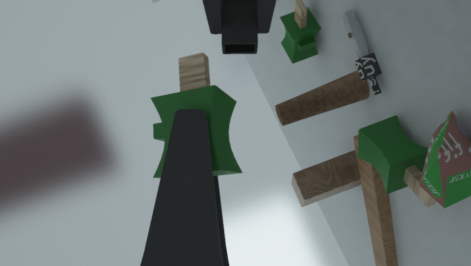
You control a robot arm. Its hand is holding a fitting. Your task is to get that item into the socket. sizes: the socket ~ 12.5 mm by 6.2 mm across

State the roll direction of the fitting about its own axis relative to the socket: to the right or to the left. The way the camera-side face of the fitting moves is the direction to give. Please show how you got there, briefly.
Across its tip, its midline runs from (181, 60) to (205, 54)
Matched to the socket, that would run from (180, 58) to (206, 56)
So it's rolled about 19° to the left
Answer: left
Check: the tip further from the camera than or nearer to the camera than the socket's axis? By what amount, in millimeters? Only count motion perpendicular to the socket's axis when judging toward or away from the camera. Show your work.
Tip at (193, 57), socket at (239, 48)
Gap along the axis ≈ 7.6 mm
Pushed straight in, it lands at (194, 40)
Its miss has a component of 6.0 px nearer to the camera
Scale that way ≈ 1.37 px/mm
Offset = 6.0 / 1.37 = 4.4 mm
Answer: nearer, 4.4 mm
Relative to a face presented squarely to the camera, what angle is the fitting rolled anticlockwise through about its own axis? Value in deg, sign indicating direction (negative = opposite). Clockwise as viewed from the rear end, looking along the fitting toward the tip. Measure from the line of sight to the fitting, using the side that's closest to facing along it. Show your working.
Across its tip, its midline runs from (181, 60) to (205, 54)
Square to the camera, that would run from (180, 57) to (206, 56)
So it's rolled about 25° anticlockwise
Answer: 25
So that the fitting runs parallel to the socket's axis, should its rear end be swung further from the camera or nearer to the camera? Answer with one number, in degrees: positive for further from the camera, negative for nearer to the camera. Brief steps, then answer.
If it were straight, the fitting would be seen about 59° from end-on
It's seen about 65° from end-on
Its rear end leans 65 - 59 = 6° further from the camera, so its tip points nearer to the camera
Answer: -6
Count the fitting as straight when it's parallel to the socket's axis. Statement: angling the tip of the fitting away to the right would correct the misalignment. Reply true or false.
true
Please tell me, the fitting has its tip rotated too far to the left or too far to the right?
Too far to the left.
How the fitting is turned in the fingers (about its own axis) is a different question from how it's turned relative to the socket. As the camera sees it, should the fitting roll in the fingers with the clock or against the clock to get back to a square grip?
with the clock
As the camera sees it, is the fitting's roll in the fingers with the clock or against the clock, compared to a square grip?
against the clock
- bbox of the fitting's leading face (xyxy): [179, 52, 207, 62]
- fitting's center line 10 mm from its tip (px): (194, 80)
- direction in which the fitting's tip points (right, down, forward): [-0.08, -0.98, 0.19]
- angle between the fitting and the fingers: 8°
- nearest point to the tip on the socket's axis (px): (239, 64)
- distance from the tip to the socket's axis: 19.4 mm
